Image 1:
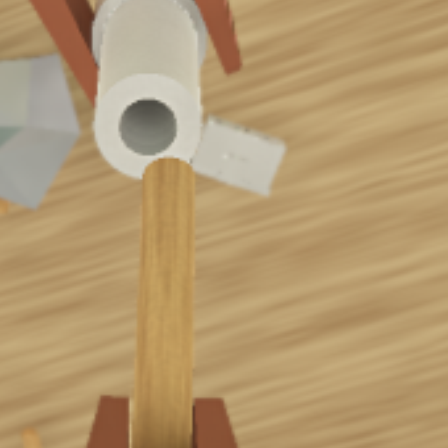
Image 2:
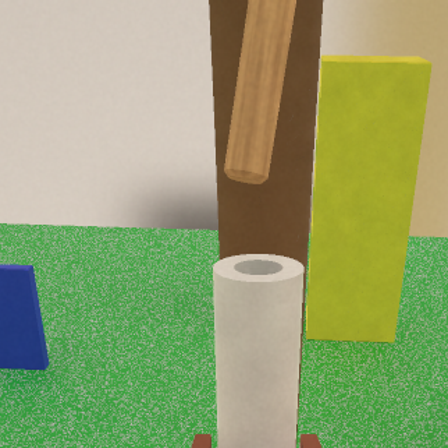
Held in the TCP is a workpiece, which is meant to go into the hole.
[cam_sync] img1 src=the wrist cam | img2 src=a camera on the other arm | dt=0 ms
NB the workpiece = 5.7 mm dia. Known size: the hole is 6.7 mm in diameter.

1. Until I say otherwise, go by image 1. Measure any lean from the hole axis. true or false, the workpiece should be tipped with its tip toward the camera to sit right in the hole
false
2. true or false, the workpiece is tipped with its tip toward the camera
true
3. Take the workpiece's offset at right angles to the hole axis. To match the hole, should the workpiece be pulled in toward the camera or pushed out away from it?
Pulled in
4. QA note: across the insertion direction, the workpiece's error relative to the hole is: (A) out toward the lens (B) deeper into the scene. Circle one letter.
B
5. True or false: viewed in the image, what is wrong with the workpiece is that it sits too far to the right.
True
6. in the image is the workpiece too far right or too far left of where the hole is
too far right
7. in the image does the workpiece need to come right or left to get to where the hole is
left
